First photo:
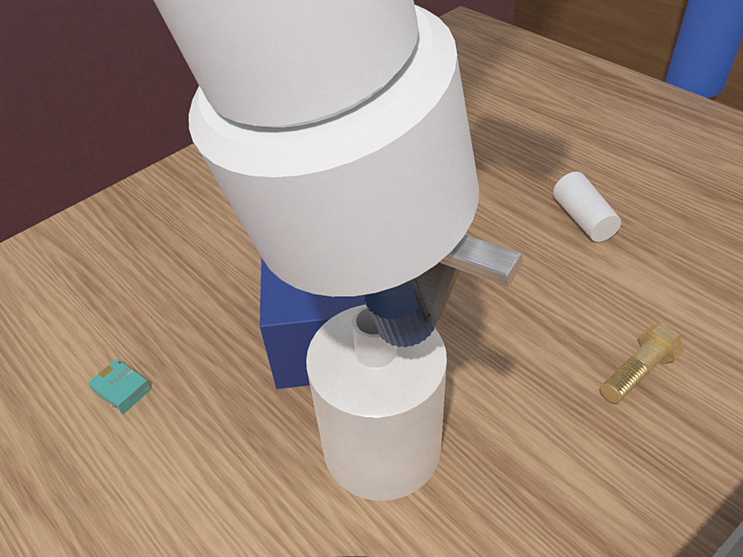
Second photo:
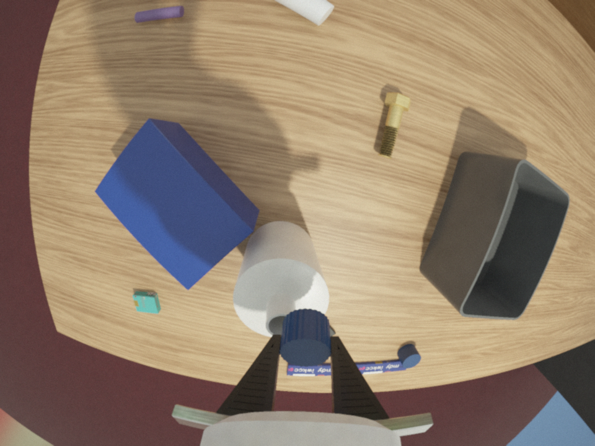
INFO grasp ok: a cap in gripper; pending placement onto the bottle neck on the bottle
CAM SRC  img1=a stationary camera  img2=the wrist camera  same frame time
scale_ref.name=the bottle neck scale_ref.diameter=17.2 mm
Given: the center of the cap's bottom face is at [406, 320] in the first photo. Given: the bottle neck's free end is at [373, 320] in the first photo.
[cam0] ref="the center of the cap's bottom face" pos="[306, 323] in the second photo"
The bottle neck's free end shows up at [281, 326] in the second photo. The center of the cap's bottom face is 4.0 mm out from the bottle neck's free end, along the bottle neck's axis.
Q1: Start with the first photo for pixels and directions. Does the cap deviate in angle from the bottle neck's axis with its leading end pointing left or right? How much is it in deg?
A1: Right, 11 degrees

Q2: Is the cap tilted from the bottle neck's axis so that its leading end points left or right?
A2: Right

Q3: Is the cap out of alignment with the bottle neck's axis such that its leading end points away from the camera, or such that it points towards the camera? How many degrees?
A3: Away, 5 degrees

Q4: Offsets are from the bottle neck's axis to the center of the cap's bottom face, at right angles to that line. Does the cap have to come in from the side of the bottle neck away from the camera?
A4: No

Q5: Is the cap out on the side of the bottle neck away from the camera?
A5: No
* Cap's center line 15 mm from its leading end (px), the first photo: [398, 298]
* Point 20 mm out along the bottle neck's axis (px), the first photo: [371, 286]
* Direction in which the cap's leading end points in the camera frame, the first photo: [0.24, 0.60, 0.76]
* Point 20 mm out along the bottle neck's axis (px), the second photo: [282, 352]
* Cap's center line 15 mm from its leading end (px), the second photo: [305, 347]
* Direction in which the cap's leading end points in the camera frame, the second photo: [0.05, -0.46, 0.88]
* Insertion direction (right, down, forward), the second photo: [-0.06, -0.29, 0.95]
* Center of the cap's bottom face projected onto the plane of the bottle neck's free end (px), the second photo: [305, 319]
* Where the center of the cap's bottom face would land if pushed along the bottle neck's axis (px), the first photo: [406, 327]
